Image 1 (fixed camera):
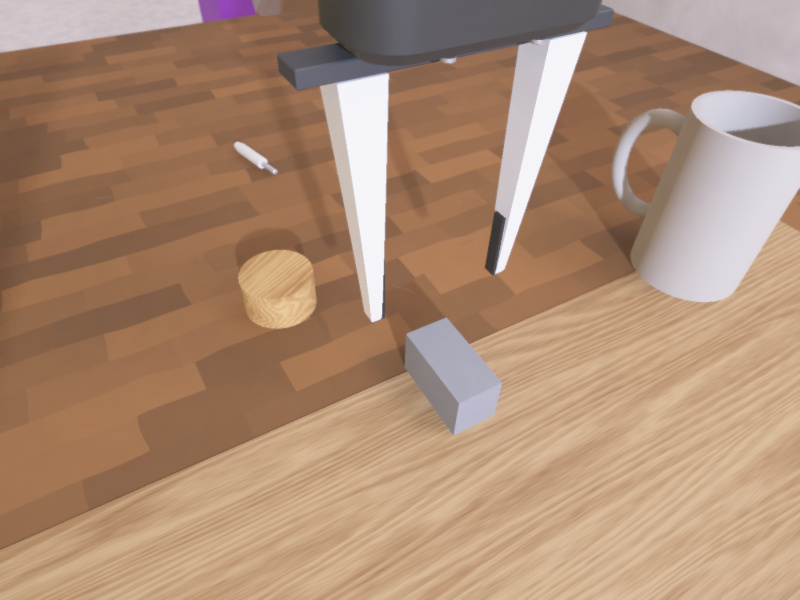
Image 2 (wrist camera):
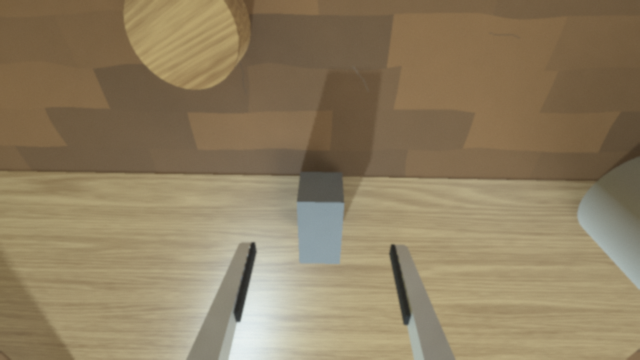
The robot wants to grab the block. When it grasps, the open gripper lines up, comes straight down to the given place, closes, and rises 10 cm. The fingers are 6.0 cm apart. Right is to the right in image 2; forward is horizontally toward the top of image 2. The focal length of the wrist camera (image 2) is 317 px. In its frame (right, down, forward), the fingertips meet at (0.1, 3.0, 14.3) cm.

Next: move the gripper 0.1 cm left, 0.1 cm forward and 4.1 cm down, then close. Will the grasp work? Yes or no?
Yes

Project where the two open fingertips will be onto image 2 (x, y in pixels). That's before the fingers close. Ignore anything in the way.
(267, 189) and (375, 190)

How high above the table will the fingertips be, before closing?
1.3 cm

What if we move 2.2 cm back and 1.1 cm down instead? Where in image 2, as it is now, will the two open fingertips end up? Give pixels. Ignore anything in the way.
(265, 260) and (380, 262)

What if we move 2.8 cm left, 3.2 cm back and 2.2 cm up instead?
(194, 329) and (326, 332)

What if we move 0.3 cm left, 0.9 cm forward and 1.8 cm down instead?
(254, 205) and (378, 207)

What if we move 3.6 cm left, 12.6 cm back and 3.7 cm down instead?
(238, 320) and (315, 321)
